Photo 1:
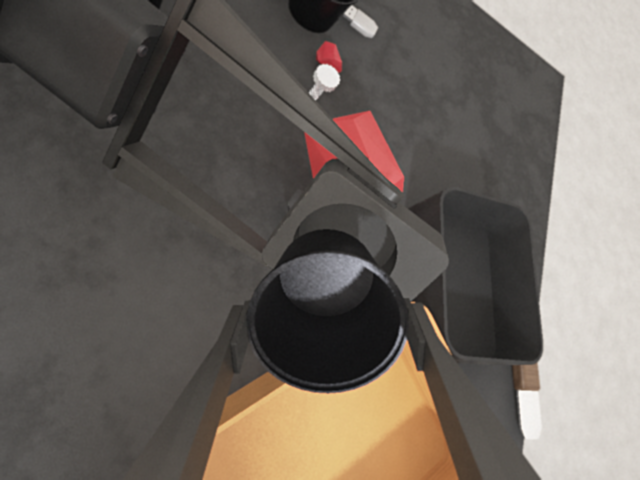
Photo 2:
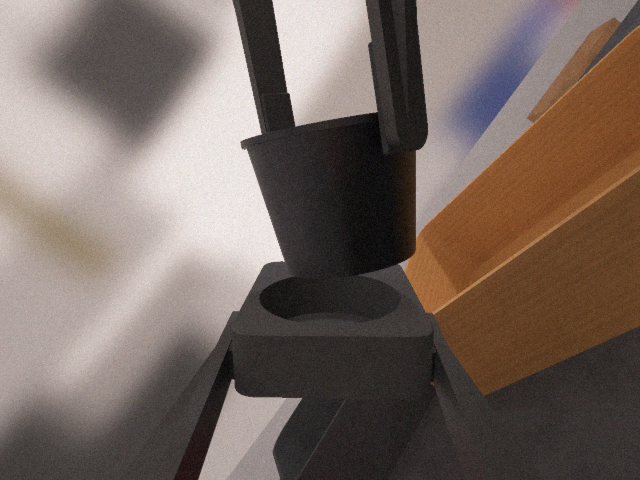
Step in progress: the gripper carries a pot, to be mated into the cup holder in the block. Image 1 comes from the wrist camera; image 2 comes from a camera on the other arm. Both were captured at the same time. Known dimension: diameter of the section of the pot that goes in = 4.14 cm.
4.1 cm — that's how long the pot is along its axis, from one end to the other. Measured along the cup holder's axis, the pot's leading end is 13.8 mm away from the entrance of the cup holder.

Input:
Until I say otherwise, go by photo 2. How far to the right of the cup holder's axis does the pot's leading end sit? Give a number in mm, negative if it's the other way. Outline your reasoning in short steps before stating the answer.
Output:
Leading end at (350, 257), cup holder at (329, 294)
Gap along the axis ≈ 13.8 mm
Pushed straight in, it lands at (350, 297)
Its miss has a component of 20.2 px to the right
Scale that way ≈ 3.0 px/mm
Offset = 20.2 / 3.0 = 6.7 mm
Answer: 6.7
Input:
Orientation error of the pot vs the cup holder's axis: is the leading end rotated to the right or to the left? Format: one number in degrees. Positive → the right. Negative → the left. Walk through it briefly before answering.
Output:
Leading end at (350, 257)
30 mm back along its center line: (335, 165)
If it were straight, that would be at (351, 163)
The difference has a component of 16.5 px to the left
At about 3.25 px/mm, that's 16.5 / 3.25 = 5.1 mm
Its rear end leans asin(5.1 / 30) = 10° that way, so its leading end points to the right
Answer: 10
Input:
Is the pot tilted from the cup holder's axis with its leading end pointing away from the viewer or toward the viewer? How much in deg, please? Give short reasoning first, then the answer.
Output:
If it were straight, the pot would be seen about 74° from end-on
It's seen about 76° from end-on
Its rear end leans 76 - 74 = 2° away from the viewer, so its leading end points toward the viewer
Answer: 2° toward
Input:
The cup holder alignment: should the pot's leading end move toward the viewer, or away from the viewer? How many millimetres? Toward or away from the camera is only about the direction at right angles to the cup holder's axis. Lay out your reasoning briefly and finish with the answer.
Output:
Photo 2: leading end at (350, 257), cup holder at (329, 294)
Photo 1: leading end at (326, 274), cup holder at (343, 252)
Let g be the gap along the axis, d the offset away from photo 2's camera, and s the offset to the right in photo 2
s ≈ 6.7 mm
In photo 2 it looks 11.9 mm out along the axis: 0.93 g + 0.36 d - 0.01 s = 11.9
In photo 1 it looks -5.5 mm across the axis (right is positive): 0.88 d - 0.48 s = -5.5
Solving: g = 13.9 mm, d = -2.6 mm
Answer: 2.6 mm away
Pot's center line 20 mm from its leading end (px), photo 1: (326, 297)
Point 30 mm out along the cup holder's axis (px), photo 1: (336, 289)
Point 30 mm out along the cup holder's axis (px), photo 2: (330, 206)
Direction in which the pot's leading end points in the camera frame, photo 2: [0.17, 0.97, 0.19]
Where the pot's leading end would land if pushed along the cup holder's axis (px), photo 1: (330, 258)
